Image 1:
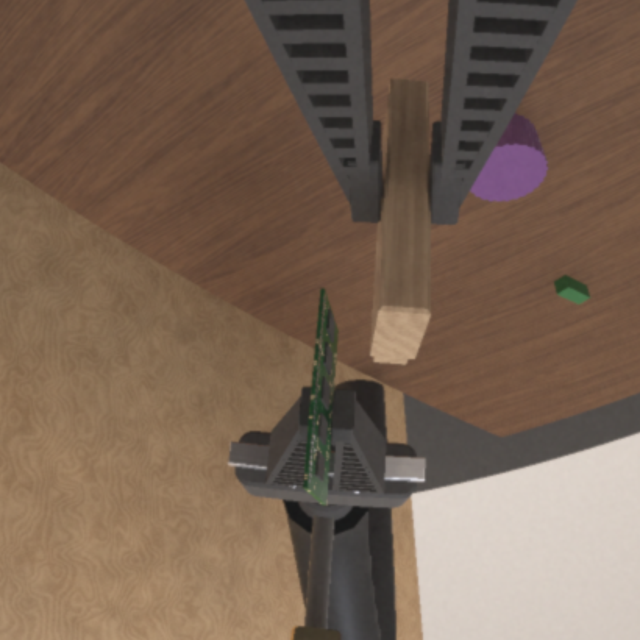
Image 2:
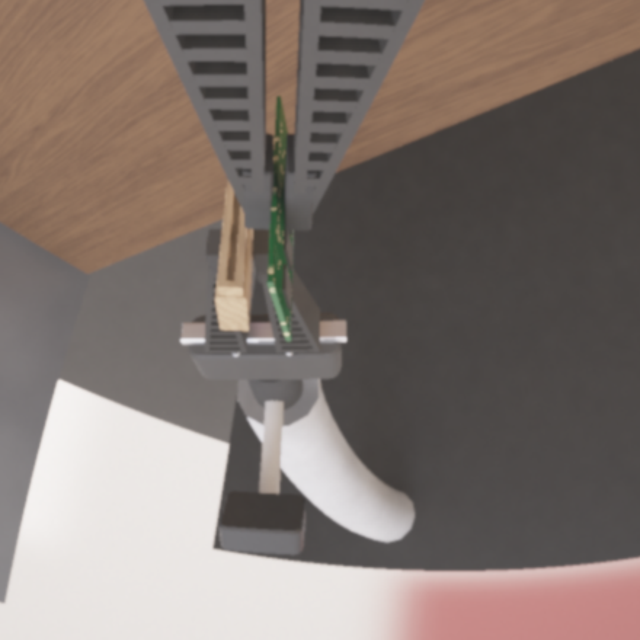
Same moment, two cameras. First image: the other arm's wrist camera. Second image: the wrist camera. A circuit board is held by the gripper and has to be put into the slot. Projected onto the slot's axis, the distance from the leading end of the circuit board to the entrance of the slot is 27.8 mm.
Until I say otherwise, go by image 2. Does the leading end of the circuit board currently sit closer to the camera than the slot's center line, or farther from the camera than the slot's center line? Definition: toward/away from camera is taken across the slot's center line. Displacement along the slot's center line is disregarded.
Closer
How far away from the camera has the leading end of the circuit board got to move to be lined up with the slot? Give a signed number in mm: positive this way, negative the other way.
41
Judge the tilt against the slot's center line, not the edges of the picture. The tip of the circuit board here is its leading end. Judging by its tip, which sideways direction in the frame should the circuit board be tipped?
Left
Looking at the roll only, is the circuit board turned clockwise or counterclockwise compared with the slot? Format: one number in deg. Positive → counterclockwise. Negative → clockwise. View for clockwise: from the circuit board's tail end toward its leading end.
-1
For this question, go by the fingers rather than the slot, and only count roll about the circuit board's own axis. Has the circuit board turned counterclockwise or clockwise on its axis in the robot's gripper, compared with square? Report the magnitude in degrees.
1° clockwise
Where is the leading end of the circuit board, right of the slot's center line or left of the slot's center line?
Right
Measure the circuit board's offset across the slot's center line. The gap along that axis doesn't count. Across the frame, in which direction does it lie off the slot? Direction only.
right
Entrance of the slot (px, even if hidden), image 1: (394, 248)
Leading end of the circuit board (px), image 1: (313, 381)
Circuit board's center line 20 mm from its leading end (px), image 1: (323, 400)
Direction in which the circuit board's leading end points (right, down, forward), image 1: [-0.06, -0.62, -0.78]
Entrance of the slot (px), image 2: (236, 205)
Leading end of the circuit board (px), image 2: (291, 244)
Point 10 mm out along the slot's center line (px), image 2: (235, 190)
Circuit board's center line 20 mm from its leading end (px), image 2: (283, 210)
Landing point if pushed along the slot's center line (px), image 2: (288, 284)
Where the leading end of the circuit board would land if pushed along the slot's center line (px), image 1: (312, 350)
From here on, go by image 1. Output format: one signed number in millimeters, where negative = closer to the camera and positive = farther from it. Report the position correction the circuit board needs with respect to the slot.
40
